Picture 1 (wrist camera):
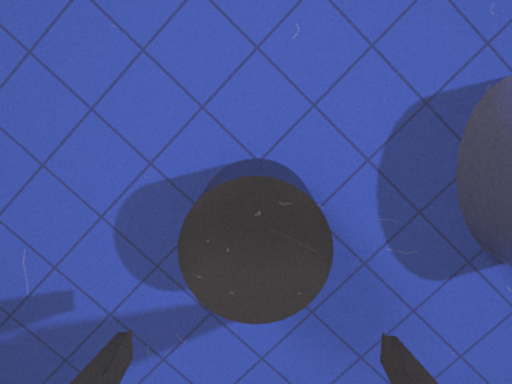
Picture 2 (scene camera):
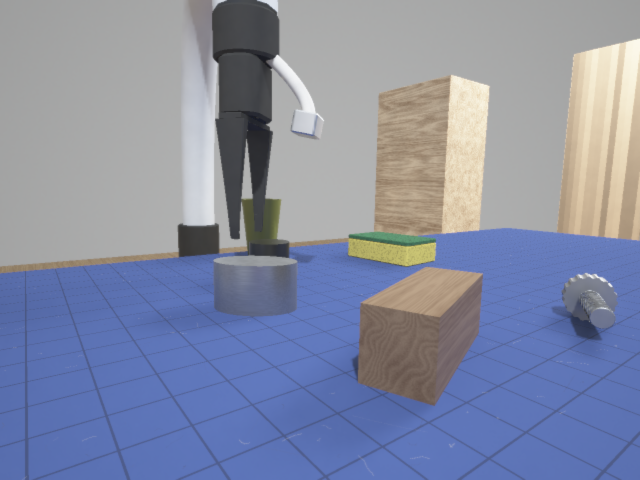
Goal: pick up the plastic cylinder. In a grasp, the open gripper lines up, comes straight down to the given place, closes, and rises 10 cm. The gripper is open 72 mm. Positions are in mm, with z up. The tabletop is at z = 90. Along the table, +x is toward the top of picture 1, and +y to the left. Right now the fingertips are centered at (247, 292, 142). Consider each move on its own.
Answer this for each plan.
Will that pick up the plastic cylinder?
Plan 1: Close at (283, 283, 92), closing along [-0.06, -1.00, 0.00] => Yes
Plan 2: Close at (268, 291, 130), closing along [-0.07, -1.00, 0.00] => Yes
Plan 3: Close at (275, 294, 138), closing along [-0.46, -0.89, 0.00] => No
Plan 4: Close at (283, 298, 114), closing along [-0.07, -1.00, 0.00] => Yes
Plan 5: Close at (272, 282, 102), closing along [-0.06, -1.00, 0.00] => Yes
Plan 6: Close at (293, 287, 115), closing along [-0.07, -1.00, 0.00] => No
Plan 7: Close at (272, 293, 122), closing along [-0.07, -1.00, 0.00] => Yes
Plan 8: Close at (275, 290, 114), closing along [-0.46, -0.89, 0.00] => Yes
